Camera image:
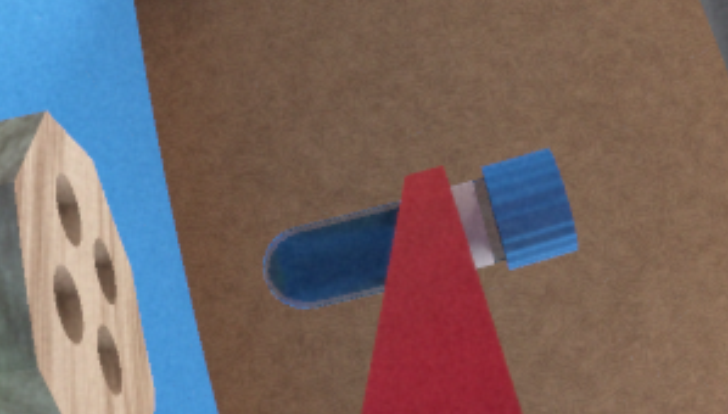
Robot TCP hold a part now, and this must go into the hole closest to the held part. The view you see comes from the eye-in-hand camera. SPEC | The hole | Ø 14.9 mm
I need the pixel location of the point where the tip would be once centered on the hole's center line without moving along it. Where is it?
(265, 265)
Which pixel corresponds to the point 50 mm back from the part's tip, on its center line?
(552, 202)
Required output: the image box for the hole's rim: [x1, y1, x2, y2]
[53, 264, 83, 344]
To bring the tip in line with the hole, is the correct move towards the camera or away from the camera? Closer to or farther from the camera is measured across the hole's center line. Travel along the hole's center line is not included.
Away
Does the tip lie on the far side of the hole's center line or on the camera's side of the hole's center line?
Camera's side
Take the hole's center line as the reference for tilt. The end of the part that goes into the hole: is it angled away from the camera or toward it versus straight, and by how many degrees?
Away from the camera, 10.3°
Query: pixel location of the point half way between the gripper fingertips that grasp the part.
(440, 225)
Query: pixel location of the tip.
(266, 276)
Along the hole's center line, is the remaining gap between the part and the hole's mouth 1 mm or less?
No
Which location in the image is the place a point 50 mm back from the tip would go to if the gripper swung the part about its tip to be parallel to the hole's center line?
(543, 203)
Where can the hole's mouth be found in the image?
(69, 304)
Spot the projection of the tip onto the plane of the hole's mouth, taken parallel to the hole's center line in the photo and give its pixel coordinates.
(65, 316)
